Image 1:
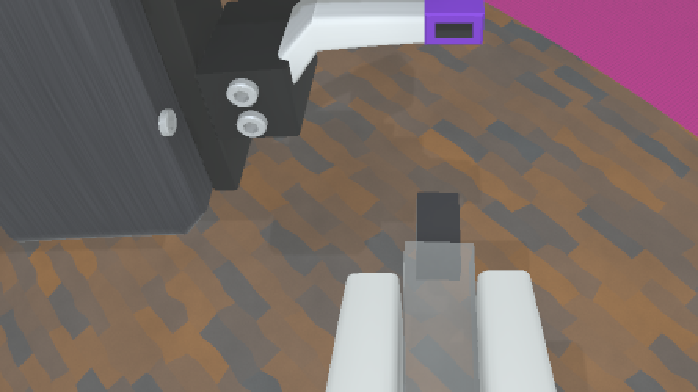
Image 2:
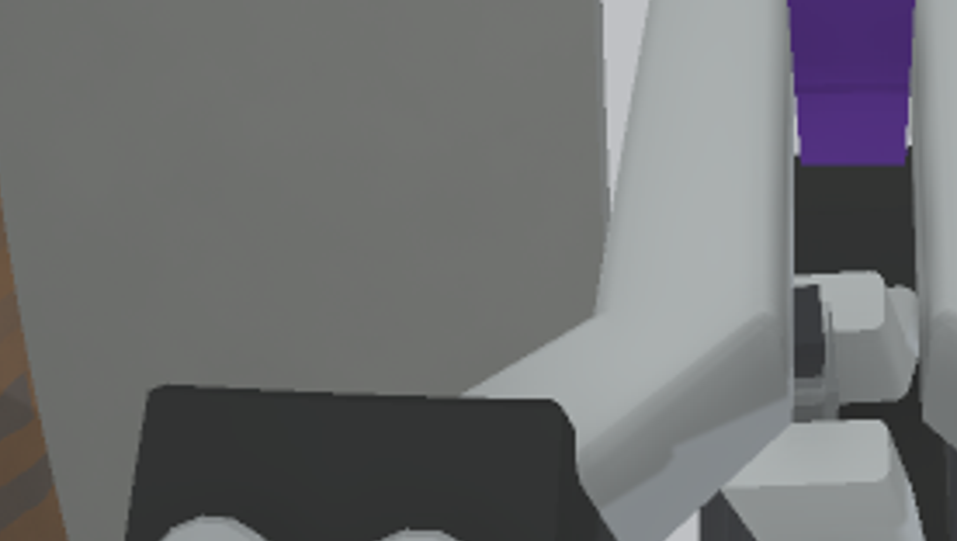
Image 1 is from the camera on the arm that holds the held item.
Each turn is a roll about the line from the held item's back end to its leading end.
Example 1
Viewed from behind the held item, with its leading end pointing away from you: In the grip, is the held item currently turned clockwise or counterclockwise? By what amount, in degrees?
Clockwise, 5 degrees
